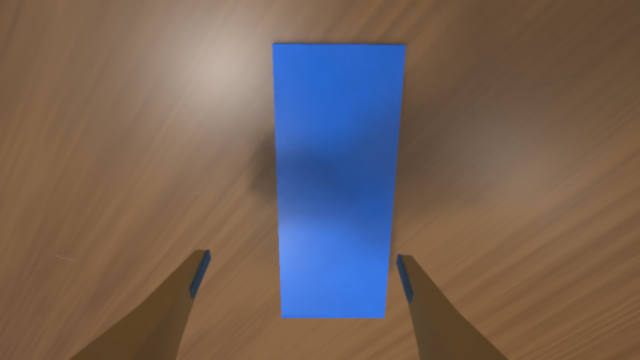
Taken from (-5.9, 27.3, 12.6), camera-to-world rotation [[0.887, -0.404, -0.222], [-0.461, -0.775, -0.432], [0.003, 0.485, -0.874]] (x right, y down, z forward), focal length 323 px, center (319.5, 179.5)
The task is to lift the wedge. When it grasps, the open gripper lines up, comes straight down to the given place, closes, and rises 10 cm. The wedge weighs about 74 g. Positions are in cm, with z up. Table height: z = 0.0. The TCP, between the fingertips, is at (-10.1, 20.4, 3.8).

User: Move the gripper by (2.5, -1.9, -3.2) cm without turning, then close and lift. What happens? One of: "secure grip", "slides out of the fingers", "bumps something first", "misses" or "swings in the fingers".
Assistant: bumps something first

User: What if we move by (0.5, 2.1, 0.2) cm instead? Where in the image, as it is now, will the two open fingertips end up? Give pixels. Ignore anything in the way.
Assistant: (182, 206) and (389, 212)

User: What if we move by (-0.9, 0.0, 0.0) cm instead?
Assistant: (190, 262) and (373, 266)
